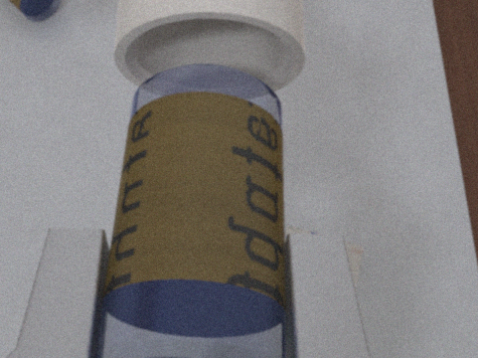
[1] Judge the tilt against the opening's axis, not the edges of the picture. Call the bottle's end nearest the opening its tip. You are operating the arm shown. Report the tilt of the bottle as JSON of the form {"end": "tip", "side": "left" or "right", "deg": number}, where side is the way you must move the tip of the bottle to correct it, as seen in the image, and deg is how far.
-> {"end": "tip", "side": "left", "deg": 2.1}
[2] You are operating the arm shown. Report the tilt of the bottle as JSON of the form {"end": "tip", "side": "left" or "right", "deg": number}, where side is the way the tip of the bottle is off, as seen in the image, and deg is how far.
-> {"end": "tip", "side": "right", "deg": 2.1}
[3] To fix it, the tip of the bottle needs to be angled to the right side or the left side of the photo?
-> It needs to be angled to the left side.
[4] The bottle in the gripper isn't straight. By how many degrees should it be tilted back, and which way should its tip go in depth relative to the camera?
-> 11.1°, tip toward the camera
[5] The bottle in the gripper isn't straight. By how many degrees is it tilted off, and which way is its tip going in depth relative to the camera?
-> 11.1°, tip away from the camera
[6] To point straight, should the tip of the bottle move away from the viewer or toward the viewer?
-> toward
